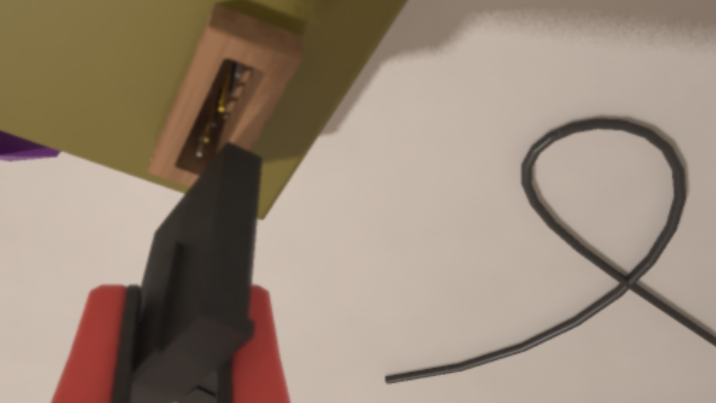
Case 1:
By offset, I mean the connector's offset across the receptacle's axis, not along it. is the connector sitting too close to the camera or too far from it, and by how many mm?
too far from the camera, 7.6 mm

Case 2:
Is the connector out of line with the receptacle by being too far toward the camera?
No

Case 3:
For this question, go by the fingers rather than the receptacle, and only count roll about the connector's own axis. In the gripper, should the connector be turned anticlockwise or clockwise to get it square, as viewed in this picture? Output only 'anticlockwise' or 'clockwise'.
anticlockwise

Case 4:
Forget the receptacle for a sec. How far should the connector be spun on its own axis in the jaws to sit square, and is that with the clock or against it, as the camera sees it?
29 degrees against the clock

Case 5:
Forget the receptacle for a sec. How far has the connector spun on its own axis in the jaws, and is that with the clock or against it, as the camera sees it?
29 degrees with the clock

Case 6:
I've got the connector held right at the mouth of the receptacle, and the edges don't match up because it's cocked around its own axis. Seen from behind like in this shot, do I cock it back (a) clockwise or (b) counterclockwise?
b

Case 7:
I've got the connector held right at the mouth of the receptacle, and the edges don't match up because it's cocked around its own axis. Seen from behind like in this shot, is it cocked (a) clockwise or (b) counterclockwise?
a

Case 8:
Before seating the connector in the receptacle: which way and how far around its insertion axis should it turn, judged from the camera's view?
counterclockwise 9°
